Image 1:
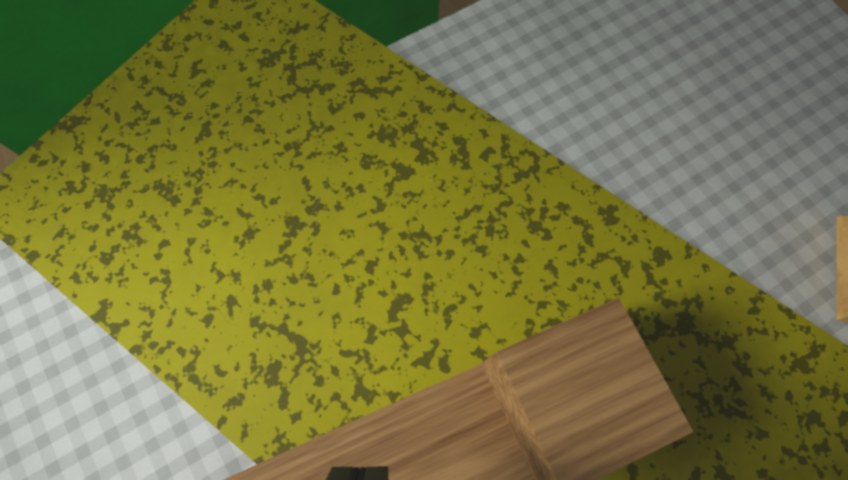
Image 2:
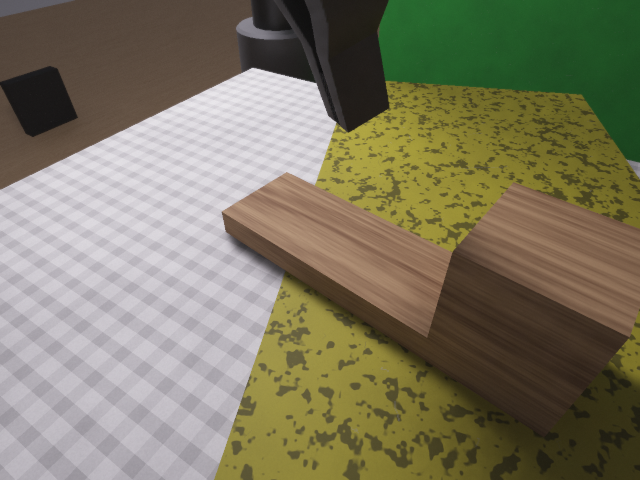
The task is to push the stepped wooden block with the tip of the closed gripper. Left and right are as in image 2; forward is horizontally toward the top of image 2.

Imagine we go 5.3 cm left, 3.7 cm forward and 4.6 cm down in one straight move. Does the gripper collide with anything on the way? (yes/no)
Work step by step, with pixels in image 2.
Path of the gripper's tip: (358, 111) to (246, 164)
Height above the table: 7.8 cm to 3.2 cm
Nothing is in the way.
Answer: no
